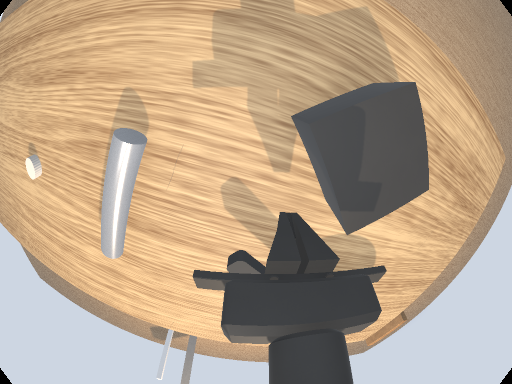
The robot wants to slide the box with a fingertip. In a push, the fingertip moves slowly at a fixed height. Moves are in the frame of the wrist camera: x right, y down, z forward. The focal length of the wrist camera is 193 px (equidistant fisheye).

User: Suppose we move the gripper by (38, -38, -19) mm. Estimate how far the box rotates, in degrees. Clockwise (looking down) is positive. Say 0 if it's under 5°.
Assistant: 0
